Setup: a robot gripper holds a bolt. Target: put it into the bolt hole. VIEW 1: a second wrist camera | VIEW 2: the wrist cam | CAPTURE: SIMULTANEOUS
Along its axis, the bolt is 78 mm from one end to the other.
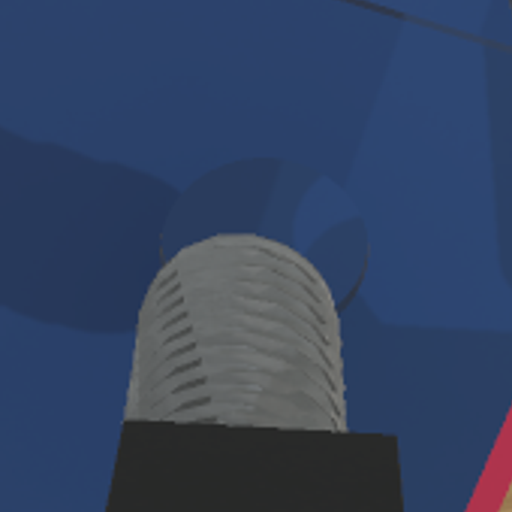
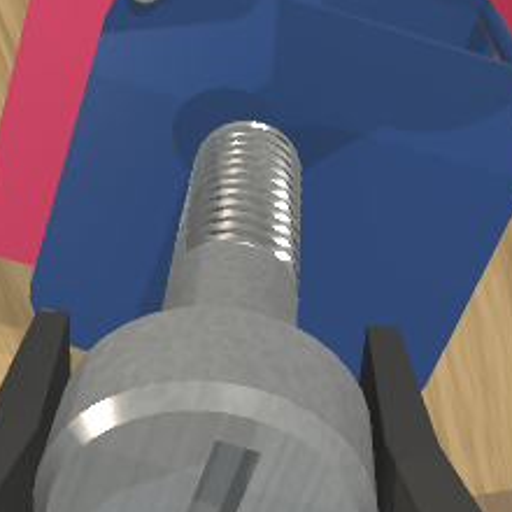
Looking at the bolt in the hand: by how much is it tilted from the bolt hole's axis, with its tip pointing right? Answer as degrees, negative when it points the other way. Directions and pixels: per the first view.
-1
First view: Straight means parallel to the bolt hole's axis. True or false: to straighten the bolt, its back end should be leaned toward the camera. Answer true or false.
false
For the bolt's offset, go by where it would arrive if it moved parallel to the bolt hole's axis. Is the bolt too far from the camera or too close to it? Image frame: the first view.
Too far from the camera, by 4.4 mm.
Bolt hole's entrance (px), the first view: (264, 252)
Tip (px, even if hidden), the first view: (238, 319)
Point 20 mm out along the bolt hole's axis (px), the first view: (260, 359)
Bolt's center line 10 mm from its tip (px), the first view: (237, 372)
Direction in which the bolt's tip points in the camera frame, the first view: [-0.05, -0.35, 0.94]
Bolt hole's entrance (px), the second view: (226, 137)
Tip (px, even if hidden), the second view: (248, 165)
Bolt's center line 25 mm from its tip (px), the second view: (238, 244)
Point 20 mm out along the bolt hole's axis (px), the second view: (220, 195)
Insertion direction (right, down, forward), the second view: [0.00, -0.39, 0.92]
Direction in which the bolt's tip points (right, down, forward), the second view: [0.04, -0.37, 0.93]
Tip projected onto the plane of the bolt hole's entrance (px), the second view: (249, 148)
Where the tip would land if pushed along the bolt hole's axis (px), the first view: (240, 288)
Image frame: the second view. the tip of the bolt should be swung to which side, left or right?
left
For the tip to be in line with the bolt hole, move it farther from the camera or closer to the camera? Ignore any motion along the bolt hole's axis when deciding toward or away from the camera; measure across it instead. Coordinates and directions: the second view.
Closer
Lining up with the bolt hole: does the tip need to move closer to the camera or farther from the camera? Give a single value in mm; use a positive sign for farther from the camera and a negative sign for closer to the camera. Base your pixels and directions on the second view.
-2.1
